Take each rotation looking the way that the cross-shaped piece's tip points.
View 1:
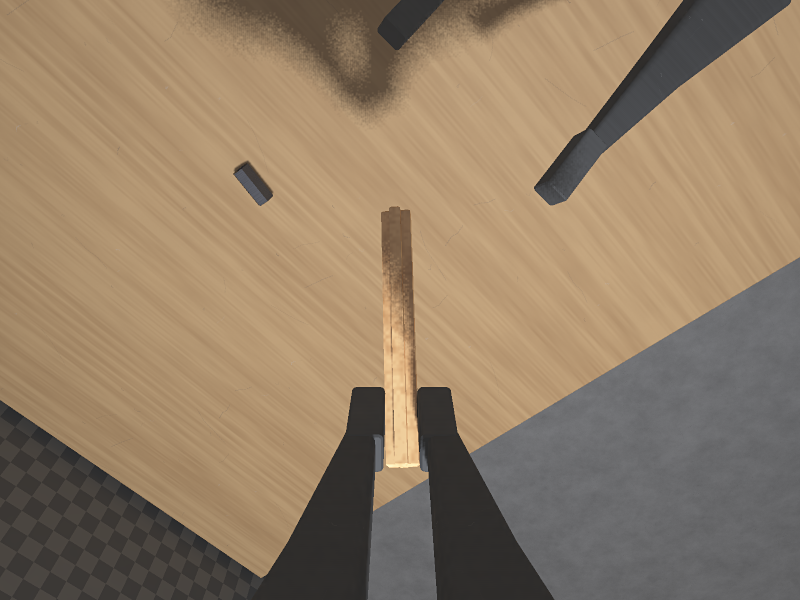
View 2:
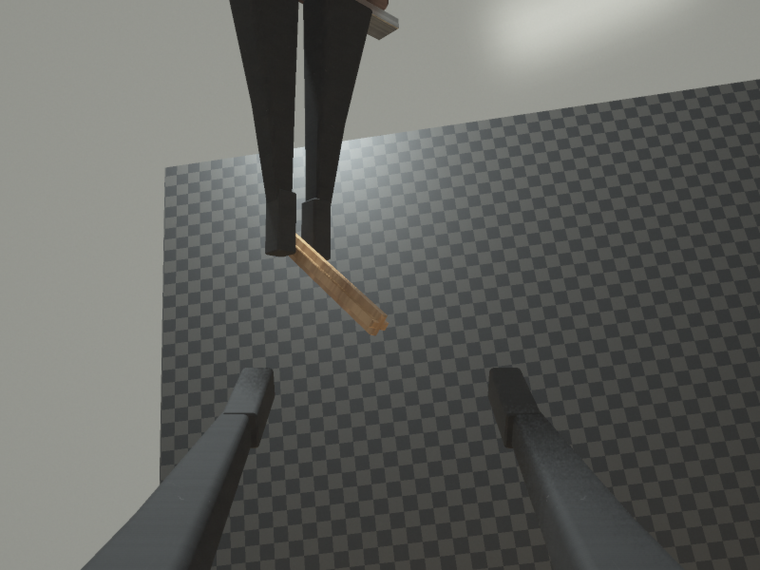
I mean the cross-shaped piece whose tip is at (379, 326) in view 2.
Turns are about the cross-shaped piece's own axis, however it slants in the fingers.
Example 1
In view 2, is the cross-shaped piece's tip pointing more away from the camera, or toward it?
toward
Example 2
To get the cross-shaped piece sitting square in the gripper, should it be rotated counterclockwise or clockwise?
clockwise
